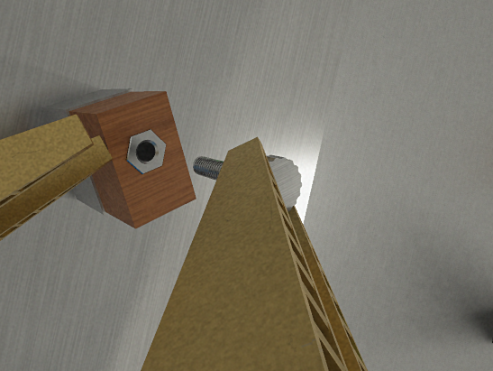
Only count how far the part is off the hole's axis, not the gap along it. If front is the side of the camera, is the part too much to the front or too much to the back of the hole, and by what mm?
Too much to the back, 9.3 mm.
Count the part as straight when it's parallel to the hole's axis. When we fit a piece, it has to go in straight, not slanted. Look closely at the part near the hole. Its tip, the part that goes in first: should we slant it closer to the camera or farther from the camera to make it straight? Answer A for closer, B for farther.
A
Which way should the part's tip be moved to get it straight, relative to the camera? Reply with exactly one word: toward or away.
toward
